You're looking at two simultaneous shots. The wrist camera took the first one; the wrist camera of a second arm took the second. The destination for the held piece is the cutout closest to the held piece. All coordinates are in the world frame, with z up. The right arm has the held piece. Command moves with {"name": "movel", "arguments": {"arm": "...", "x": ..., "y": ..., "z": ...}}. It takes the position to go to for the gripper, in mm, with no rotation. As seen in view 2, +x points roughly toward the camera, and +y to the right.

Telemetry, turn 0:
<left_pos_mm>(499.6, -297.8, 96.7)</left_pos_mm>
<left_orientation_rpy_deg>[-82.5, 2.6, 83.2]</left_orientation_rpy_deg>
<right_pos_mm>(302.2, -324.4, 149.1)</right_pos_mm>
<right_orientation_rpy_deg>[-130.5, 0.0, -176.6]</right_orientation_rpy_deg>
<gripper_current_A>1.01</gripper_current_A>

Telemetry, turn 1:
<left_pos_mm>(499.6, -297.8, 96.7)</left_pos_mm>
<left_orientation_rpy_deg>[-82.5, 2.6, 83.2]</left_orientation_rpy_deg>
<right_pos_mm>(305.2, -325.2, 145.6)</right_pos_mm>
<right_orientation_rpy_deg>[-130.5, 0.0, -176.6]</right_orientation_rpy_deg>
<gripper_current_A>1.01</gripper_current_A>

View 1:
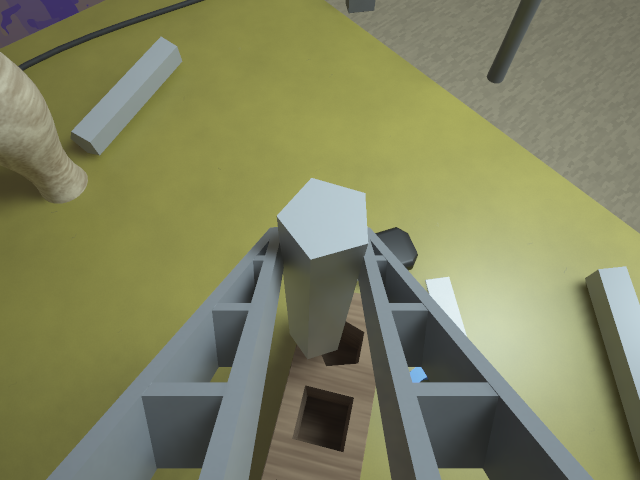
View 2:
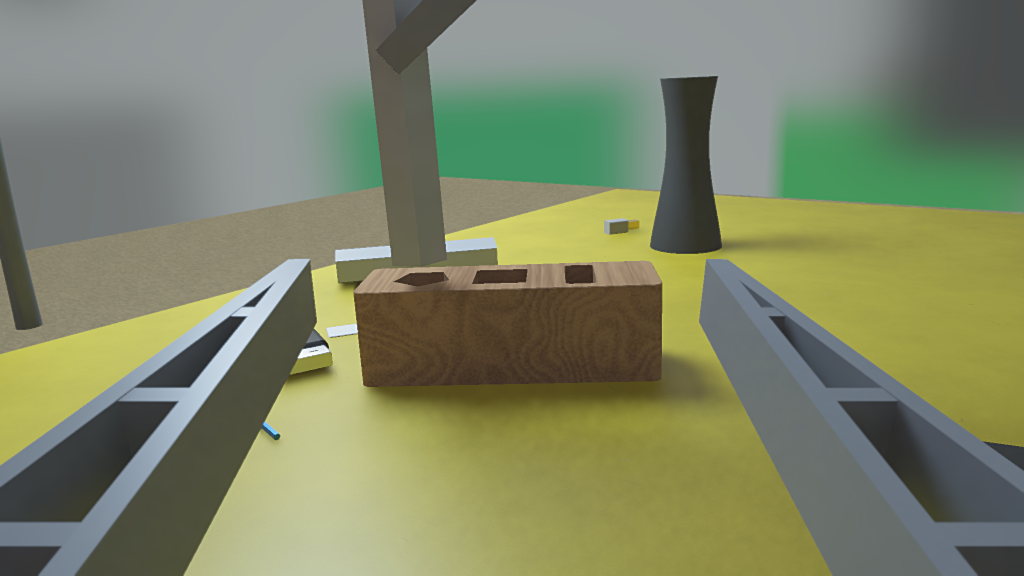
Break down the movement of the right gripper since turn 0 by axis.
(3.0, -0.8, -3.5)

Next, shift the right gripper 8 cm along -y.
{"name": "movel", "arguments": {"arm": "right", "x": 305.2, "y": -405.2, "z": 145.6}}
